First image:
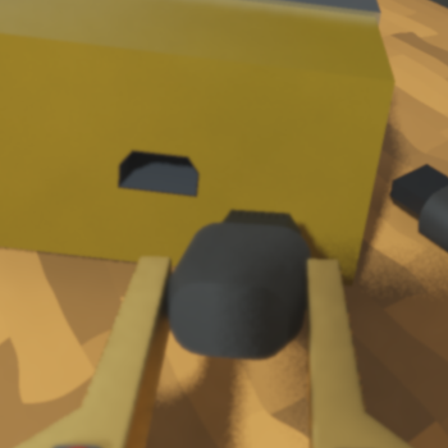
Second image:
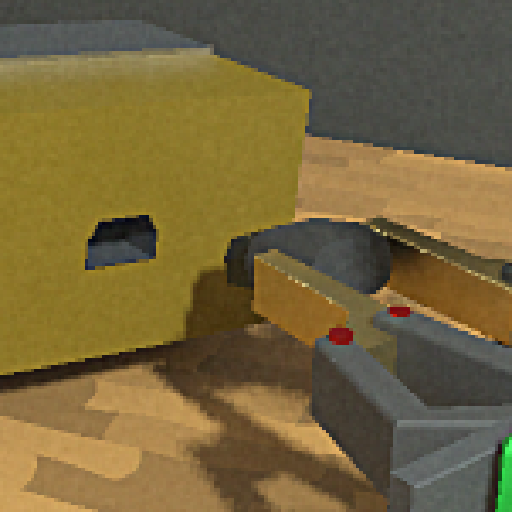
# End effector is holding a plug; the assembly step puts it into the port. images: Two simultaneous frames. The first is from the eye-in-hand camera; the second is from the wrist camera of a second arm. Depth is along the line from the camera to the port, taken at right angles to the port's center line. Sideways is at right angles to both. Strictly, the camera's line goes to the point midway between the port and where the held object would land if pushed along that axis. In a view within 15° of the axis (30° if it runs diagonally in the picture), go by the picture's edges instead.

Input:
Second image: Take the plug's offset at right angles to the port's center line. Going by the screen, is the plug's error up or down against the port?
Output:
The error is up on the screen.
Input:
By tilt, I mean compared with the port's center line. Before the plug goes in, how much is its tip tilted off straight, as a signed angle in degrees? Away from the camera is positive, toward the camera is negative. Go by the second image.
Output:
+14°
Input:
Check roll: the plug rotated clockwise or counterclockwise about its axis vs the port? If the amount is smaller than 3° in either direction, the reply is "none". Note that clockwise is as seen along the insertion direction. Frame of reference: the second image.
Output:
counterclockwise
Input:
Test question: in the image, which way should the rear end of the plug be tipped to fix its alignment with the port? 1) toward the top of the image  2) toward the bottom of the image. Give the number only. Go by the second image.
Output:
2
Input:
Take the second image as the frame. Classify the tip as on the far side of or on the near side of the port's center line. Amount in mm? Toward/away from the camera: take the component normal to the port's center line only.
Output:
22.7 mm to the far side
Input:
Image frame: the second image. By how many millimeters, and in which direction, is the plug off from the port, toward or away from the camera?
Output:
22.7 mm away from the camera
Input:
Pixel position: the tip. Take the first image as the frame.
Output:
[259, 233]
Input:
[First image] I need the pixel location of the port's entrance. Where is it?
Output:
[158, 173]
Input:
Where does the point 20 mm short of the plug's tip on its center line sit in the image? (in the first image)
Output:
[245, 274]
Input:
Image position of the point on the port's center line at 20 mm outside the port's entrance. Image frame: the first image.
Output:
[142, 225]
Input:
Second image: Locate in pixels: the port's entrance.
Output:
[122, 241]
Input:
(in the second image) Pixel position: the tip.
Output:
[257, 253]
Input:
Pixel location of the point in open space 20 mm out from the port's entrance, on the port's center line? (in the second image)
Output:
[174, 270]
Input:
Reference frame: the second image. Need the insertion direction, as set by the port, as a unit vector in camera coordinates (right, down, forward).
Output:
[-0.62, -0.28, 0.74]
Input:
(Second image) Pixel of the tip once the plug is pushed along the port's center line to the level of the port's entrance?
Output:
[210, 229]
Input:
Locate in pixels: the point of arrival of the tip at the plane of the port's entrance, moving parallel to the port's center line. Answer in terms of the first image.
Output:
[263, 185]
